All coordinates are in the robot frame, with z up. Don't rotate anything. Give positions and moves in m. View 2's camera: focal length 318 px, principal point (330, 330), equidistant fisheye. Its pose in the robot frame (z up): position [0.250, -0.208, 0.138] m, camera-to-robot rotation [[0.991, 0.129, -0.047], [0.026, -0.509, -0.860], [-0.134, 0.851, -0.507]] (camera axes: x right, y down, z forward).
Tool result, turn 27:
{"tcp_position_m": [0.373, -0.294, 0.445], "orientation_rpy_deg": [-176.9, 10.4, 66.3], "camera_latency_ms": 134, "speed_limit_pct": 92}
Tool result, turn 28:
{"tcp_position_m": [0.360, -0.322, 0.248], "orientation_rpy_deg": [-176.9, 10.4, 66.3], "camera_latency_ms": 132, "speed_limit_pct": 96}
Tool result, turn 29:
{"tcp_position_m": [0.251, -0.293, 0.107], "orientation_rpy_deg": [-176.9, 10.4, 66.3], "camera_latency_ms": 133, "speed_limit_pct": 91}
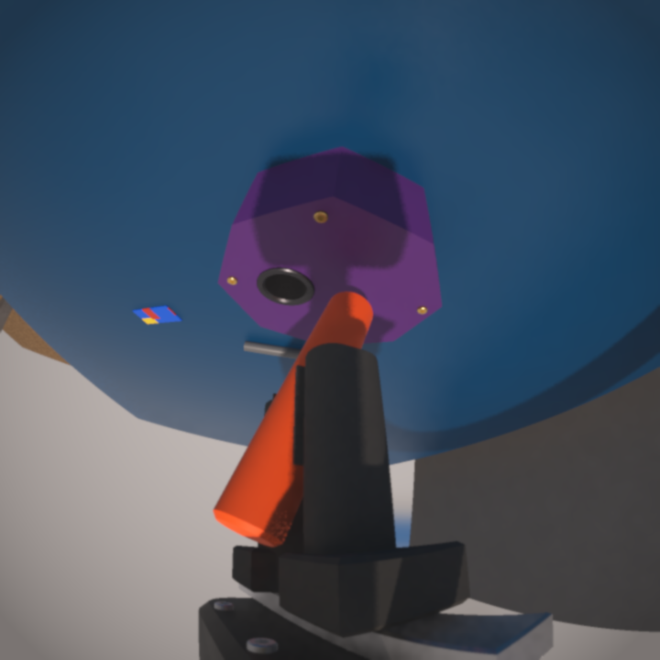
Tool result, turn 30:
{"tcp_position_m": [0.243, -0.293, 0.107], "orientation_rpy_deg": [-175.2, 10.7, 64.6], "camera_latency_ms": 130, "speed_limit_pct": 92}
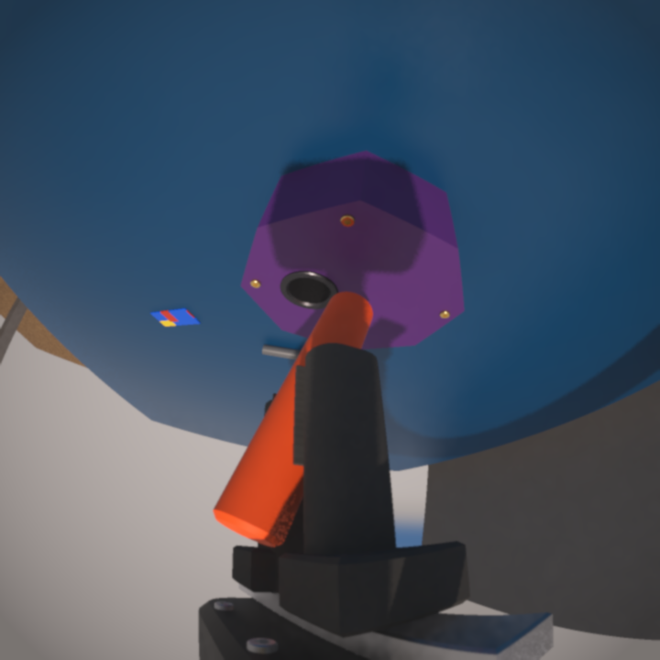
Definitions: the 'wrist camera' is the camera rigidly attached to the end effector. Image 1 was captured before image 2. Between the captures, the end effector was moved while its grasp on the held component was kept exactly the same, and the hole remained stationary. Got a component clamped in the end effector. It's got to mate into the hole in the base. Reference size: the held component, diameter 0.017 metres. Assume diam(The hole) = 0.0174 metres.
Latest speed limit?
92%
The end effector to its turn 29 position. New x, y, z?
[0.251, -0.293, 0.107]
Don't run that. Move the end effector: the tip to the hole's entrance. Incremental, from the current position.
[-0.018, -0.007, -0.011]
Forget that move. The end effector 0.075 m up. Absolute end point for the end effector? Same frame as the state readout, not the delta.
[0.243, -0.293, 0.182]
